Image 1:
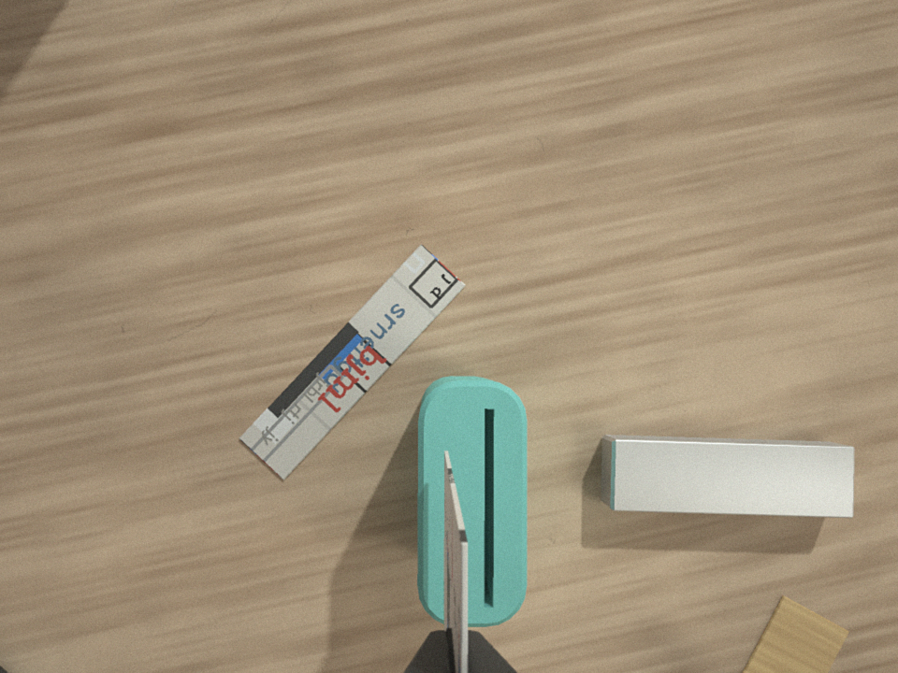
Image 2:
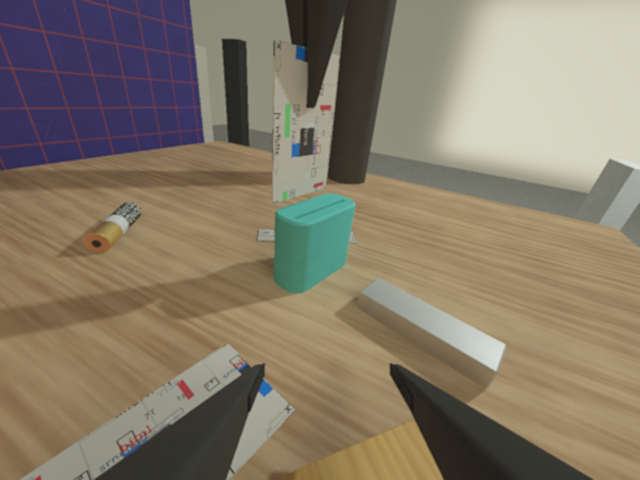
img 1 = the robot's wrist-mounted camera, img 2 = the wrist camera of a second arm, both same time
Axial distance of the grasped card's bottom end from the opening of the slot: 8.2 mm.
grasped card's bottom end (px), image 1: (445, 551)
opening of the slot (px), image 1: (489, 507)
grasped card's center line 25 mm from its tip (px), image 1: (448, 585)
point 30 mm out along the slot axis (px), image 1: (501, 537)
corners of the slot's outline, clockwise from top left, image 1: (484, 408), (494, 408), (493, 607), (484, 607)
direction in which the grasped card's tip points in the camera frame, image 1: [-0.01, 0.02, 1.00]
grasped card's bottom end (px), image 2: (301, 195)
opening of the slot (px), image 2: (322, 208)
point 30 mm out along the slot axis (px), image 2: (326, 166)
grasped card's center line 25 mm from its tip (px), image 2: (303, 159)
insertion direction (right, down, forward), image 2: [-0.10, 0.87, 0.48]
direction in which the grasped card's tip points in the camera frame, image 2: [-0.10, 0.87, 0.48]
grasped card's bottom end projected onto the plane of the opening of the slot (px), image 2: (300, 206)
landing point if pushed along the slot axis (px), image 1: (444, 543)
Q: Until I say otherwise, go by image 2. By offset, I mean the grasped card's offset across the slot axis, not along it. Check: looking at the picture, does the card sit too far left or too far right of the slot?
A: Too far left
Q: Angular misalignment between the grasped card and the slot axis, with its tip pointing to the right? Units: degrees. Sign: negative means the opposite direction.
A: 0
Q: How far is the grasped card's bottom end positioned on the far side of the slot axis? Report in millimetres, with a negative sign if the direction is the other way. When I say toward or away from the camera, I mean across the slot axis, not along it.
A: 0.3
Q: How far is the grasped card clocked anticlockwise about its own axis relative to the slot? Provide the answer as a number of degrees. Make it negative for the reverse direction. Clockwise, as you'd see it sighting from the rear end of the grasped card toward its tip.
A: 0
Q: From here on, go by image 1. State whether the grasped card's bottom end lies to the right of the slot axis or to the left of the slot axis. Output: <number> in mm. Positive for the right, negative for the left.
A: -12.5
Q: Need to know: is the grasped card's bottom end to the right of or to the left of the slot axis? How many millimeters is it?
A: 12.5 mm left
